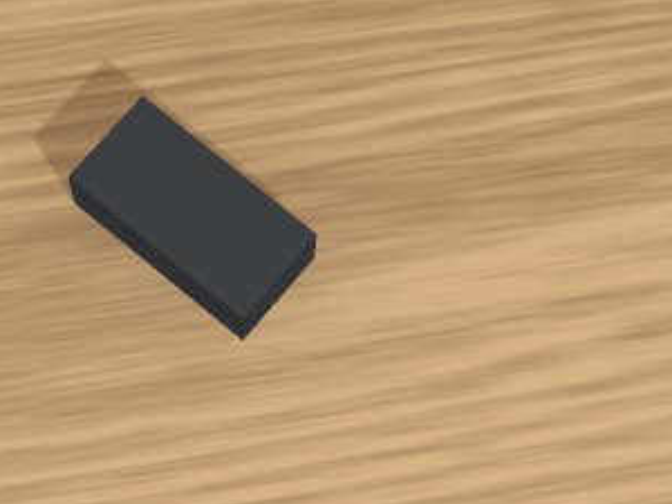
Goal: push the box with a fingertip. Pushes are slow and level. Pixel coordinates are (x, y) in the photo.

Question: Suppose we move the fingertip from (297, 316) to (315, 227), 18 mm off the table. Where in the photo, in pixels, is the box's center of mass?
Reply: (192, 217)

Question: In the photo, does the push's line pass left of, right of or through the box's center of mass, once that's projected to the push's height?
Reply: Right of it

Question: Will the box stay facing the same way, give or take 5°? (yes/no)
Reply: no
